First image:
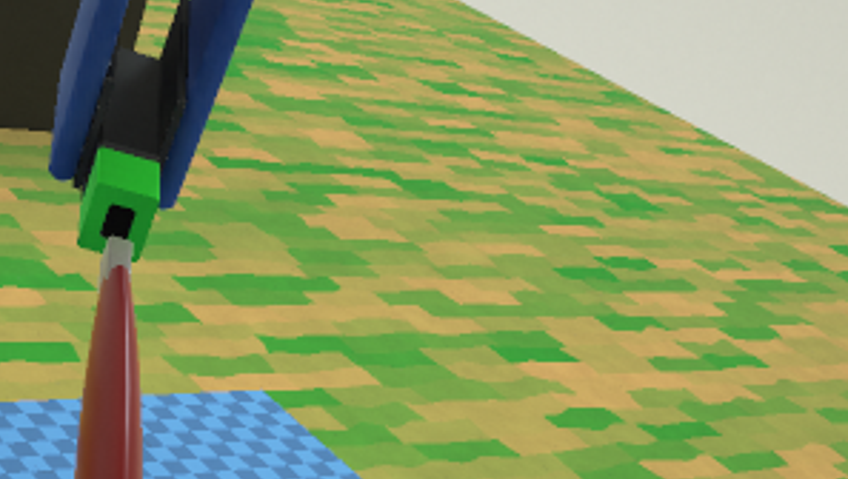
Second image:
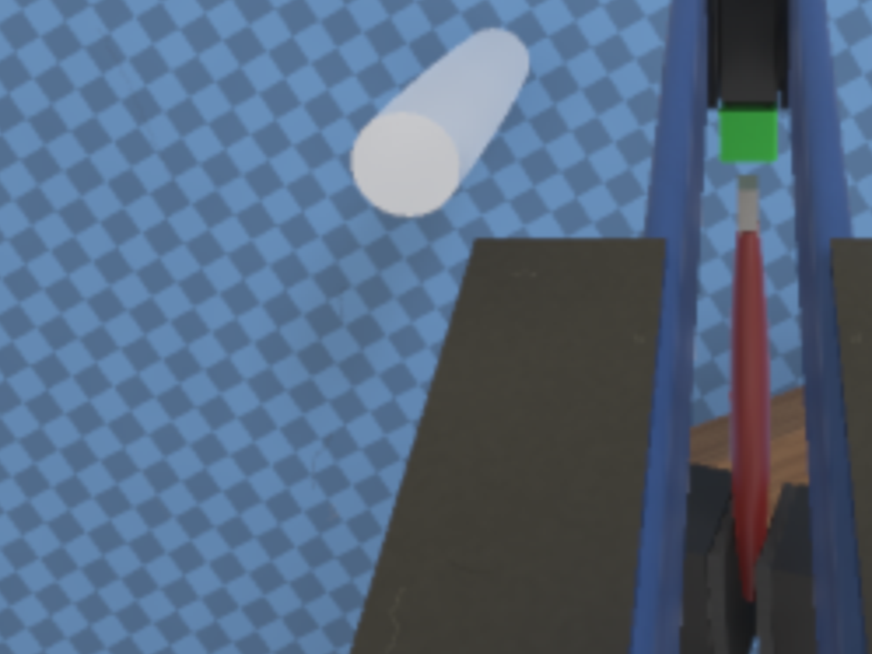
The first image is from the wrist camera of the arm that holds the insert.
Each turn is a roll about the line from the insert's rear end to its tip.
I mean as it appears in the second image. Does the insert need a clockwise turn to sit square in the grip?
Yes

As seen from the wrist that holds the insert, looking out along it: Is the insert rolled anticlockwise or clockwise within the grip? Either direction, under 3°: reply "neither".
Clockwise

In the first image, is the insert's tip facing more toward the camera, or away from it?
Away

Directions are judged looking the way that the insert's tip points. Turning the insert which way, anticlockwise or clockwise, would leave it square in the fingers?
Anticlockwise
